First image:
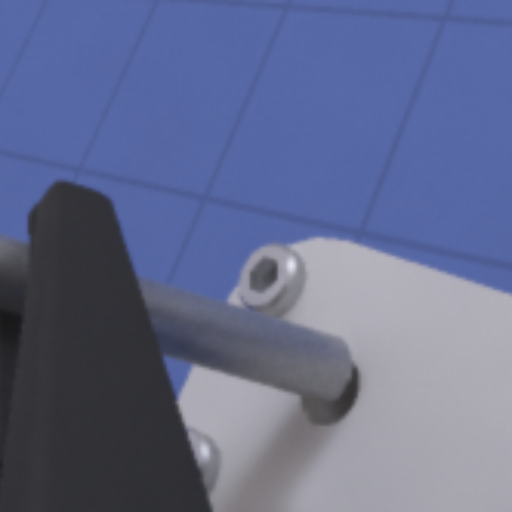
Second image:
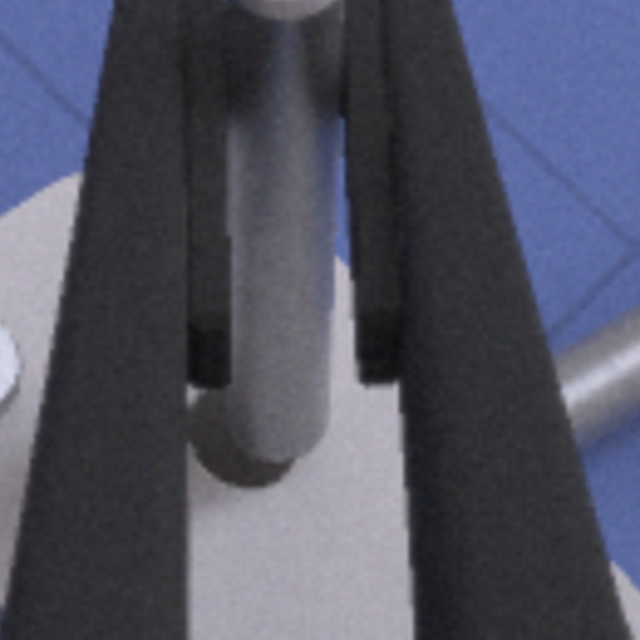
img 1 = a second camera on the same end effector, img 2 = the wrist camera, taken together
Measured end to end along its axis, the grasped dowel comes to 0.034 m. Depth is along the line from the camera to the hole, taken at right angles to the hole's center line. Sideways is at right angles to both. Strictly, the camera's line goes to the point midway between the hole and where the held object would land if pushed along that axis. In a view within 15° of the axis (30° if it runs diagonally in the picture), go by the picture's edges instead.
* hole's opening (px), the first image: (330, 390)
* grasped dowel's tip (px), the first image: (338, 371)
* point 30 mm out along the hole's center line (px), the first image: (69, 227)
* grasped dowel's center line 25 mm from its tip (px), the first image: (59, 288)
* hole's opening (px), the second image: (241, 433)
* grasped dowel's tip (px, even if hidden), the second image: (277, 421)
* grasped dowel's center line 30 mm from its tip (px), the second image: (284, 22)
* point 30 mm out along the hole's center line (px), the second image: (460, 71)
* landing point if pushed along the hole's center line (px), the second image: (272, 429)
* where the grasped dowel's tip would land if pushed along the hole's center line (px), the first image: (344, 375)

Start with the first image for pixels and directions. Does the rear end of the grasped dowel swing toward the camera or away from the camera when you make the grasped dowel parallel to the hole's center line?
toward

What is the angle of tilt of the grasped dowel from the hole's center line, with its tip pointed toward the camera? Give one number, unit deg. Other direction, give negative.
13

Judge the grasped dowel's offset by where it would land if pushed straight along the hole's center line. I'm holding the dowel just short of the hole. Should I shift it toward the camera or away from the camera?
I should shift it away from the camera.

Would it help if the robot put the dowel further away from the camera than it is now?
Yes

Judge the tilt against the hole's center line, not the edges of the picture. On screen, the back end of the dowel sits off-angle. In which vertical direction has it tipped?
Down

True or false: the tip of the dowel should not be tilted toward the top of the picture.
True

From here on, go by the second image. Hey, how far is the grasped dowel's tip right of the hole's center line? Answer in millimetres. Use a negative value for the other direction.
1
